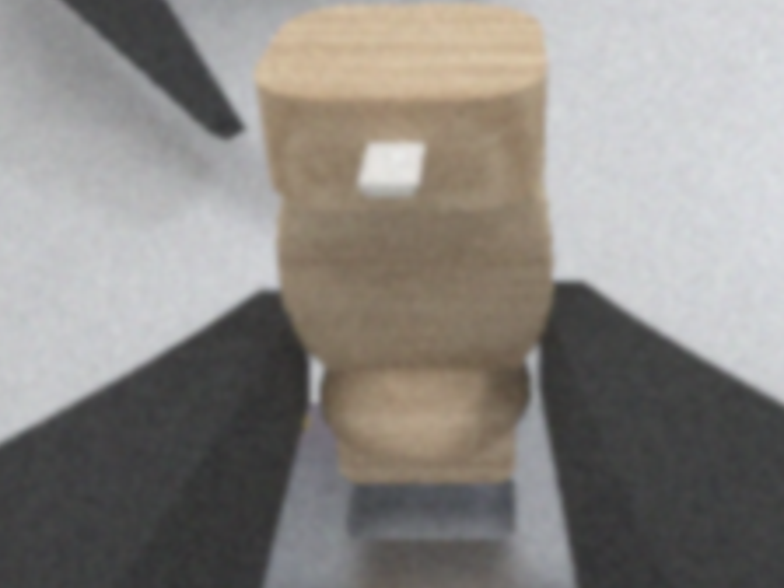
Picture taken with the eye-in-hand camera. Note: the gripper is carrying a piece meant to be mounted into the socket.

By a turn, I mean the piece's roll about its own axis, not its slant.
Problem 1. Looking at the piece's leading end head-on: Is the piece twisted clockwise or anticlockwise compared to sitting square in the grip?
Anticlockwise
